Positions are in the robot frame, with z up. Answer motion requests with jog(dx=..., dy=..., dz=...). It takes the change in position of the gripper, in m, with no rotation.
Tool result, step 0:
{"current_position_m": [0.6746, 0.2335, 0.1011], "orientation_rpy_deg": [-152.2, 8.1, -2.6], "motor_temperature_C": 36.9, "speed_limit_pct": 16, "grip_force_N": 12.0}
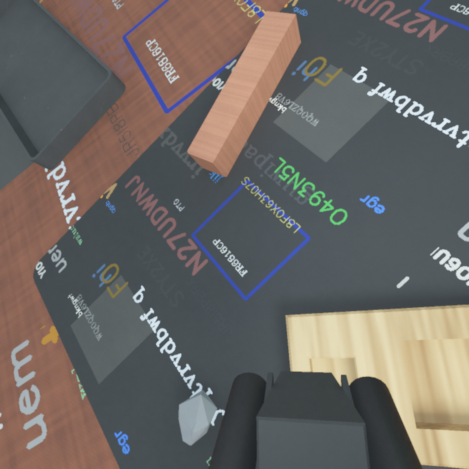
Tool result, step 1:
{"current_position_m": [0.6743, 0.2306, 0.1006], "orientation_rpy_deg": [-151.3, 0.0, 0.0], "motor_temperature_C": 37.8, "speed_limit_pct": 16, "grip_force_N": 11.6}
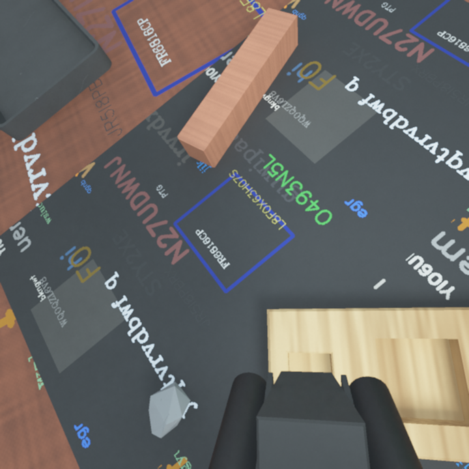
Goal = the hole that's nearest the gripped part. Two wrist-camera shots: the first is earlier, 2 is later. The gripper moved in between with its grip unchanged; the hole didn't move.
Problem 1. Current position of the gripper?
[0.6743, 0.2306, 0.1006]
